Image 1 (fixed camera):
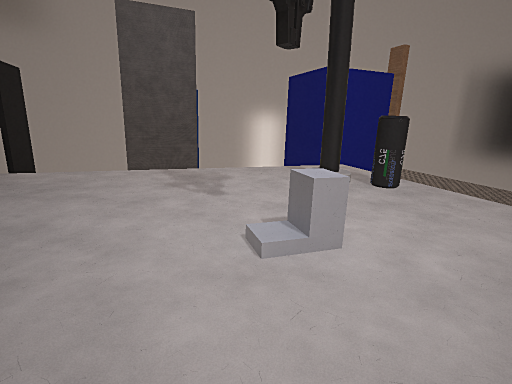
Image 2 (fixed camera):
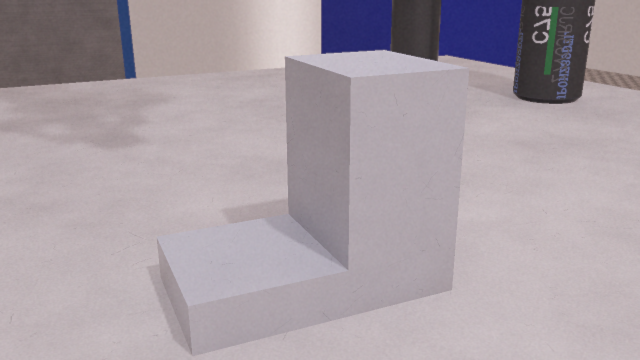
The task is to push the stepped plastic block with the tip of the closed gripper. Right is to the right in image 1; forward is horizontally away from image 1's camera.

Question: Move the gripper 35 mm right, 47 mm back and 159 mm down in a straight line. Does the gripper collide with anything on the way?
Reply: Yes
